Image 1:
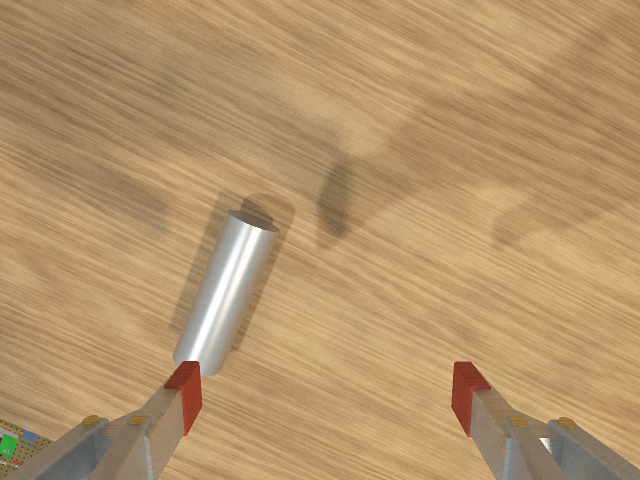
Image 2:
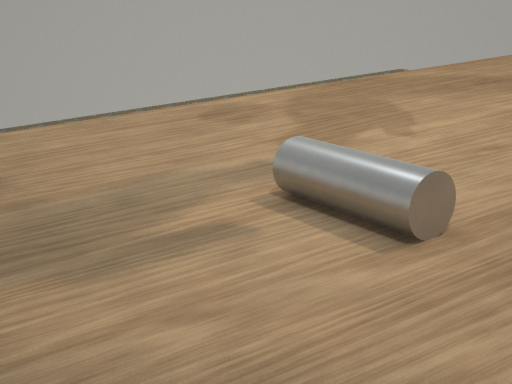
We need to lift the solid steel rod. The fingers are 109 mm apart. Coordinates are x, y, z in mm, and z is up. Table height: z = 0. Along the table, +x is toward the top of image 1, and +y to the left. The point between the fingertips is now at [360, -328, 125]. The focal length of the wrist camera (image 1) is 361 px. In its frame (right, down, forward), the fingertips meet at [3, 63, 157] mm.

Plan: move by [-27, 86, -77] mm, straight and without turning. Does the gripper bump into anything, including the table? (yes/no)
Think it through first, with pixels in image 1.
Path of the gripper's tip: [326, 384] to [195, 354]
Height above the table: 125 mm to 48 mm
Nothing is in the way.
Answer: no

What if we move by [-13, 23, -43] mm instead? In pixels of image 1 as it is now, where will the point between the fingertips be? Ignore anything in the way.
[284, 361]

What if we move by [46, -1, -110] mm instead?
[326, 238]

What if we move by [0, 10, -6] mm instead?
[303, 376]
